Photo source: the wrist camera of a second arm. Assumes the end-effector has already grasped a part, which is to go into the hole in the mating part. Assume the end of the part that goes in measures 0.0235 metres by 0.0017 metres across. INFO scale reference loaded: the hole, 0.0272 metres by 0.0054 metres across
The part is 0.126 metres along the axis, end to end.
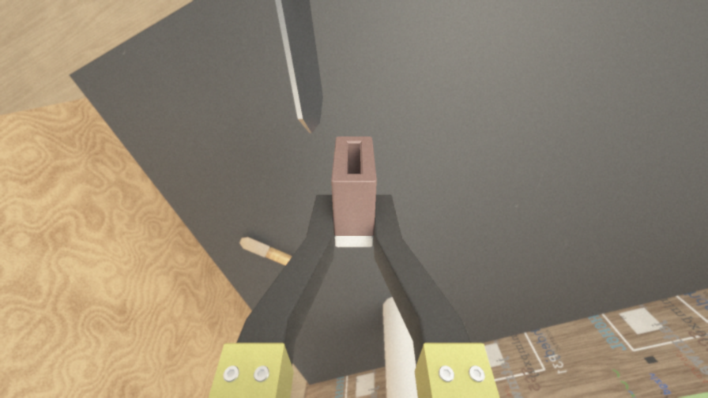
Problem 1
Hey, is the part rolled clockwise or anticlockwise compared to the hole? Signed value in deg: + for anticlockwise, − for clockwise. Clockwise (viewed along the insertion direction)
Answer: -12
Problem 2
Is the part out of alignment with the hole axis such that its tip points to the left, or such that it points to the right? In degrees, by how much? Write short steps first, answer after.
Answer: Tip at [314, 128]
30 mm back along its center line: [300, 40]
If it were straight, that would be at [308, 40]
The difference has a component of 7.7 px to the left
At about 3.1 px/mm, that's 7.7 / 3.1 = 2.5 mm
Its back end leans asin(2.5 / 30) = 5° that way, so its tip points to the right
Answer: Right, 5°
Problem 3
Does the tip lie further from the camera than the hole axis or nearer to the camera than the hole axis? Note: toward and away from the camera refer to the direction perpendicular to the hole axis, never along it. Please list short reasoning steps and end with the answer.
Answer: Tip at [314, 128], hole at [353, 156]
Gap along the axis ≈ 14.8 mm
Pushed straight in, it lands at [317, 162]
Its miss has a component of 4.9 px nearer to the camera
Scale that way ≈ 1.18 px/mm
Offset = 4.9 / 1.18 = 4.2 mm
Answer: Nearer
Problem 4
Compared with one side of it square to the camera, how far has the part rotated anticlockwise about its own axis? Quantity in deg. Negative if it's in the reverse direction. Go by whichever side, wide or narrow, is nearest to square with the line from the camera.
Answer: -22
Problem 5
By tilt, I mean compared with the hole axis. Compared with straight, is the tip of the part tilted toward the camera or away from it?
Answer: The tip is tilted 2° toward the camera.
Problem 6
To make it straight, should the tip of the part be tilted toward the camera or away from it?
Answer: The tip should be tilted 2° away from the camera.
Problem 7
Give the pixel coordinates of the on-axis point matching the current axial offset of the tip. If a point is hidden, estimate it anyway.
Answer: [353, 122]
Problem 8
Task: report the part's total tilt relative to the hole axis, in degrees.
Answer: 5°
